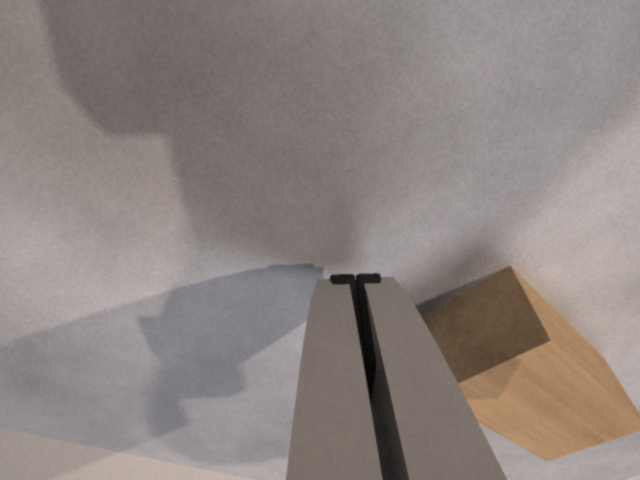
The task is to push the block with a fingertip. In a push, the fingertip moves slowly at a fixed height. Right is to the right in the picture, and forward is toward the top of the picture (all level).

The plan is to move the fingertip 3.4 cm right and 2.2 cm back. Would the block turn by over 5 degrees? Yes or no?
No
